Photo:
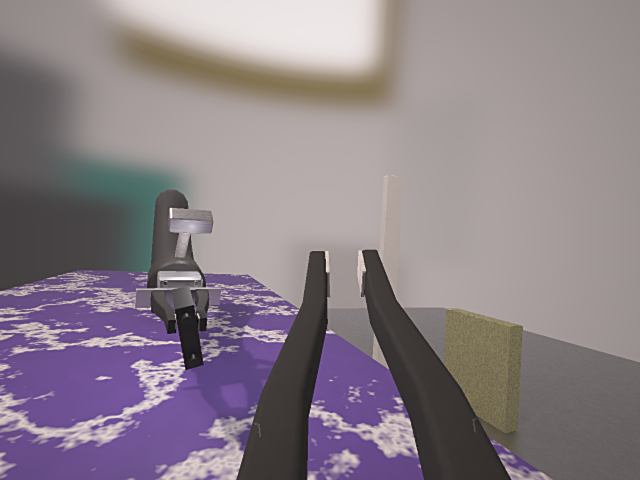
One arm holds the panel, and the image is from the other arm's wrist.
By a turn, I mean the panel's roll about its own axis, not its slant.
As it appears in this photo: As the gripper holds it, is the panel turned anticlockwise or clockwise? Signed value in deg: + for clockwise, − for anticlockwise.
-12
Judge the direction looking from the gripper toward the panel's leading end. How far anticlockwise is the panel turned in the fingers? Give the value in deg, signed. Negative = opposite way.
-12
